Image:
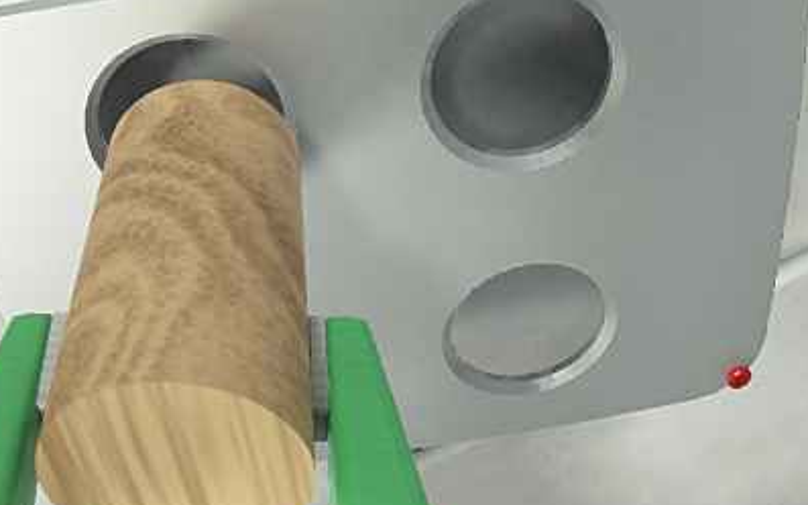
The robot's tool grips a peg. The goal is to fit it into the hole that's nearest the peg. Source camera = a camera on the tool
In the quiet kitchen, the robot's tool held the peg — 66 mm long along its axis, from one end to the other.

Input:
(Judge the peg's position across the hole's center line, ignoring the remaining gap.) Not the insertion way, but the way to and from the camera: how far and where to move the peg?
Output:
2.1 mm closer to the camera
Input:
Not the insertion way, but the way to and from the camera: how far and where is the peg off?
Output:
2.1 mm too far from the camera
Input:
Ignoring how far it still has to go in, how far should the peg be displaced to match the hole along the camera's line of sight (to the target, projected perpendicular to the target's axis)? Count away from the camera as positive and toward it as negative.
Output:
-2.1 mm
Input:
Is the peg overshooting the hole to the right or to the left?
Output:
right
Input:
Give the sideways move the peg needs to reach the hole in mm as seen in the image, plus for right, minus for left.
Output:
-3.0 mm
